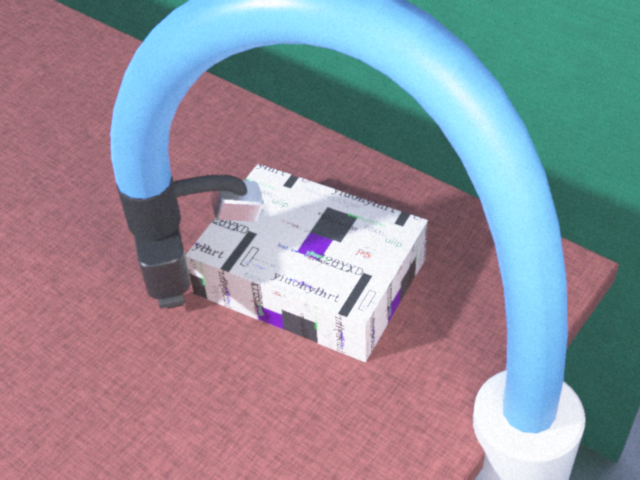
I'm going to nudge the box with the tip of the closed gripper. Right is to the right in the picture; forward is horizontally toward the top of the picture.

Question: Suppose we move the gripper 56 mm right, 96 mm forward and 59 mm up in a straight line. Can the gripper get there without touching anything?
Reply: No.
